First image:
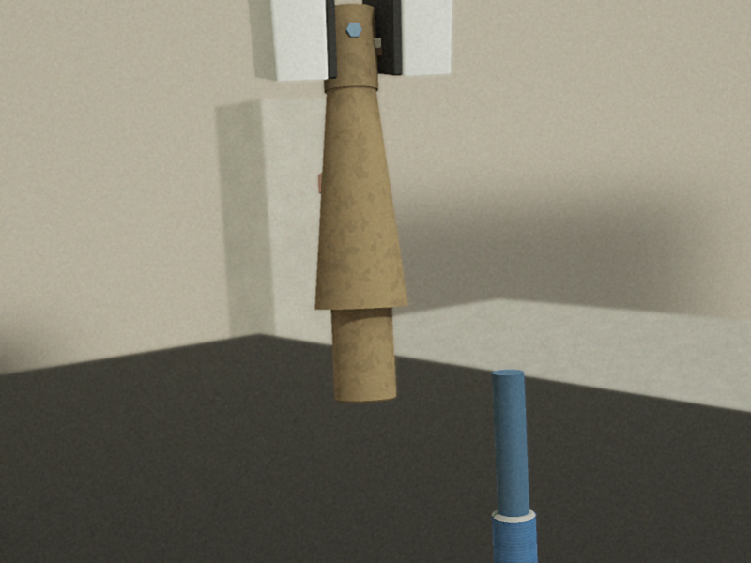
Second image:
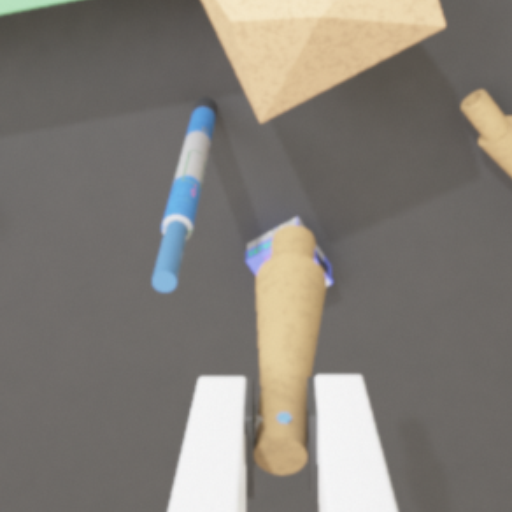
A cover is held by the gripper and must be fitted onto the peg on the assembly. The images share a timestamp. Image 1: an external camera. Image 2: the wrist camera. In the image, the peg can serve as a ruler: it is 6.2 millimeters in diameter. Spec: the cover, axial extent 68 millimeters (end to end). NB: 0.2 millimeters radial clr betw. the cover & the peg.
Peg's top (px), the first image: (507, 372)
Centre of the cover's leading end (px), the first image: (365, 399)
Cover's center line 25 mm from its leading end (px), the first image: (359, 257)
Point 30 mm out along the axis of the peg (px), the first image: (501, 218)
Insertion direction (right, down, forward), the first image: [0.05, 0.99, 0.10]
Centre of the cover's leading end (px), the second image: (293, 242)
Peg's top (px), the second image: (164, 281)
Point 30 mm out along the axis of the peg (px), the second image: (147, 351)
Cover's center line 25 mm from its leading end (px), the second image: (289, 306)
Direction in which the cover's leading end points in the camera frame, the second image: [0.06, -0.49, 0.87]
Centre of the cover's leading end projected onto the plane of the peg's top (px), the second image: (293, 241)
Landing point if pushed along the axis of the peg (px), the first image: (365, 403)

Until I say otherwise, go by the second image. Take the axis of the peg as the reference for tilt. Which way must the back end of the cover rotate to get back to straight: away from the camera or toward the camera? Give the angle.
Toward the camera, 6°

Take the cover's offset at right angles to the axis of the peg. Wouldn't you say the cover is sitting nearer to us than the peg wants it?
Yes

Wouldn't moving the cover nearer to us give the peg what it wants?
No

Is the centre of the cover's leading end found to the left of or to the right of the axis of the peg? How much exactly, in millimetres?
31.1 mm right

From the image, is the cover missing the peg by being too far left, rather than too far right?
No

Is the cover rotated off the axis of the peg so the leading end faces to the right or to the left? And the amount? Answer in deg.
1° right

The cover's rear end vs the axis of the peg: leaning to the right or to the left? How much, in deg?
1° left

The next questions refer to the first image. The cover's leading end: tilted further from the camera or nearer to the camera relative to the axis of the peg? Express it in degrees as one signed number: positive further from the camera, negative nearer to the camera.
-6

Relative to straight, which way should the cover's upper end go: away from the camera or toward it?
Its upper end should go toward the camera.
